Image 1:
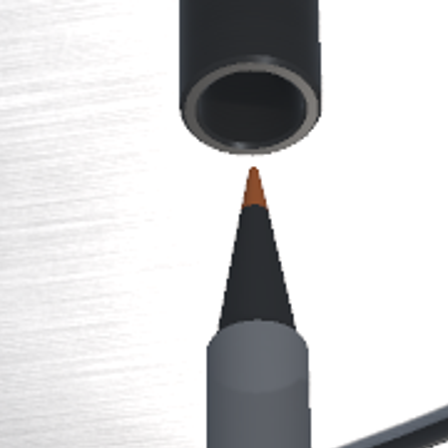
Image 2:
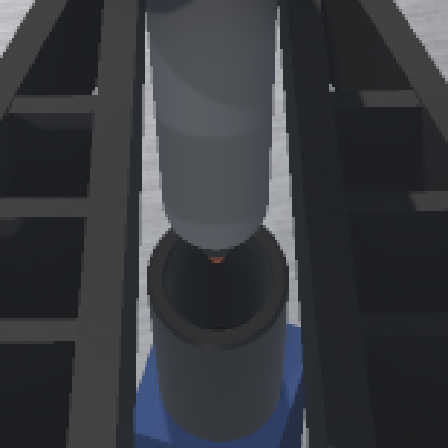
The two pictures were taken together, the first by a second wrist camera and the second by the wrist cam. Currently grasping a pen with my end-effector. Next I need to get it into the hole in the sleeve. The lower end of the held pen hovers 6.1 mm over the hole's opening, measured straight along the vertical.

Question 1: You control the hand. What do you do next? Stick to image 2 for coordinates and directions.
It's lined up and straight, so guide it straight in.
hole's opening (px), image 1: x=251, y=110
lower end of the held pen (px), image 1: x=253, y=170
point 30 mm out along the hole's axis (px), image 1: x=257, y=422
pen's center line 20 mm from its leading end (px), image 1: x=257, y=378
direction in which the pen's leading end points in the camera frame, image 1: [-0.01, -0.88, 0.47]
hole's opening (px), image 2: x=218, y=277
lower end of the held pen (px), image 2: x=216, y=258
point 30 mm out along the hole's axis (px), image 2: x=216, y=172
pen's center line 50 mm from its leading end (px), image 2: x=212, y=53
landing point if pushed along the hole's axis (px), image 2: x=216, y=277
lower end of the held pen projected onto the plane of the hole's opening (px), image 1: x=252, y=110
